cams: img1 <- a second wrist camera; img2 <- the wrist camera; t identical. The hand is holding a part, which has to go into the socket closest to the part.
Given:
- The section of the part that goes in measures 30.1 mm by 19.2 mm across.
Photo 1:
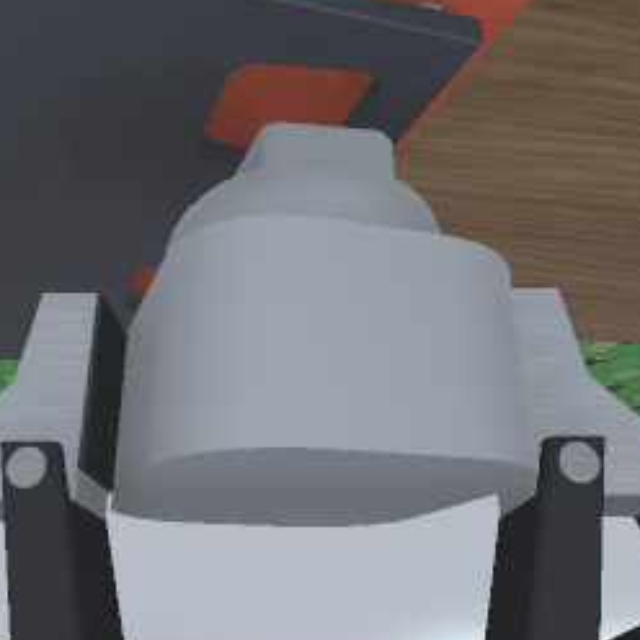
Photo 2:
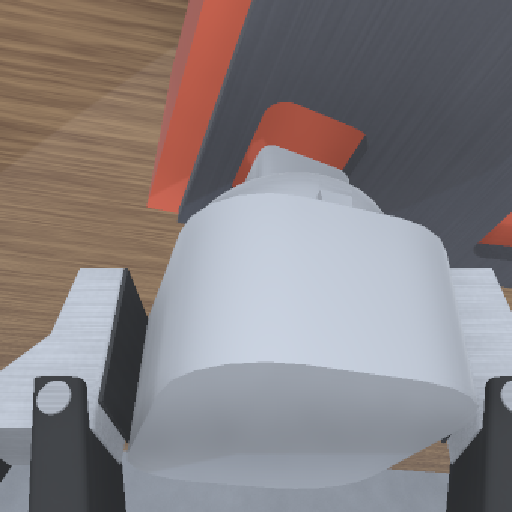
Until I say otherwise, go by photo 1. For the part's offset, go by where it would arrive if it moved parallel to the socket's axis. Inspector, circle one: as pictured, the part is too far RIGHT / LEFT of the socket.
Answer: Right
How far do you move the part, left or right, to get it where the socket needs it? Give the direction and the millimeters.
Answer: 3 mm left
